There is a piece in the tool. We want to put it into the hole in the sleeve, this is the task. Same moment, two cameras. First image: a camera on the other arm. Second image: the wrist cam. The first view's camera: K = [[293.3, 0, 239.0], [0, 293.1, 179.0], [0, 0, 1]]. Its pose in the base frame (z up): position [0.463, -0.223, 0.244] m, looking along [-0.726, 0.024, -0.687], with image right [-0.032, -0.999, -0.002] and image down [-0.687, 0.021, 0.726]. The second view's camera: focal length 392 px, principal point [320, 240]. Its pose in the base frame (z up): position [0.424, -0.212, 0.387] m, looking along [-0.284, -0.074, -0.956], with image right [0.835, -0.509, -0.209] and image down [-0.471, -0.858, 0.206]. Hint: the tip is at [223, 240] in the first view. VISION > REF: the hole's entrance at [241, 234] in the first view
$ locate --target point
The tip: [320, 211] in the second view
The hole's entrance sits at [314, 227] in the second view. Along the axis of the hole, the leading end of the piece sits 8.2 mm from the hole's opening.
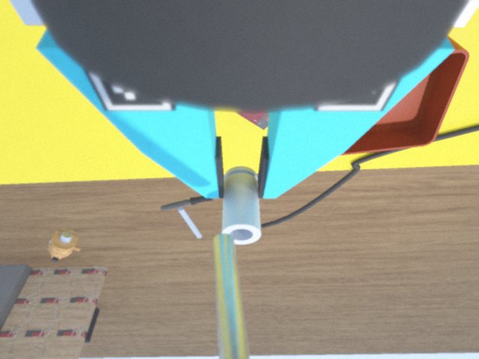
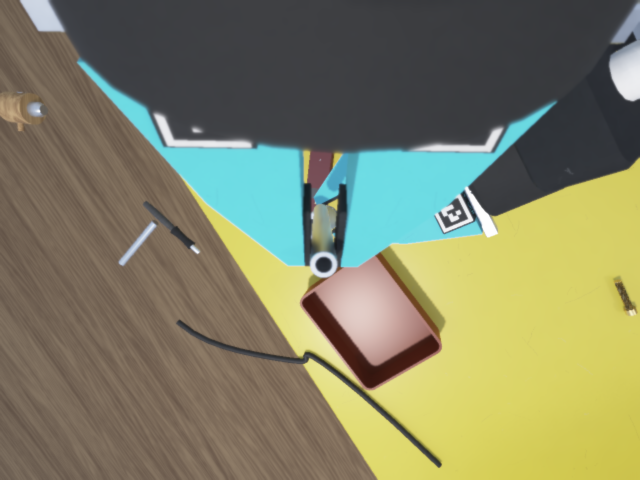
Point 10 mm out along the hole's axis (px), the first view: [241, 258]
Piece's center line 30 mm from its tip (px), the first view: [231, 324]
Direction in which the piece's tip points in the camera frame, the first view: [-0.11, -0.58, 0.80]
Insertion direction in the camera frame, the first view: [0.00, -0.76, 0.65]
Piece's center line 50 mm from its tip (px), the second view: [321, 229]
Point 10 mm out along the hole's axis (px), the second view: [309, 231]
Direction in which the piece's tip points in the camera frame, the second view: [-0.01, -0.22, 0.98]
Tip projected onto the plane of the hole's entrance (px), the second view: [324, 208]
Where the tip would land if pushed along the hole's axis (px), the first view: [224, 220]

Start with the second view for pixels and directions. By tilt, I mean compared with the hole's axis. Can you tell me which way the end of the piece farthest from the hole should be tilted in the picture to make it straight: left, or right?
Left

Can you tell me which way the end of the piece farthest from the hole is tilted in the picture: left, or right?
Right

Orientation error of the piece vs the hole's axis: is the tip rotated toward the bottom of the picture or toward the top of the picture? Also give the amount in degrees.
Down, 1°

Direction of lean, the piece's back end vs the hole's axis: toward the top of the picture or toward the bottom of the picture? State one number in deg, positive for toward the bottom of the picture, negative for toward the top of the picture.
-1

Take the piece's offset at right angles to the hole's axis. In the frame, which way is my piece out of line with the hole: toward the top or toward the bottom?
top
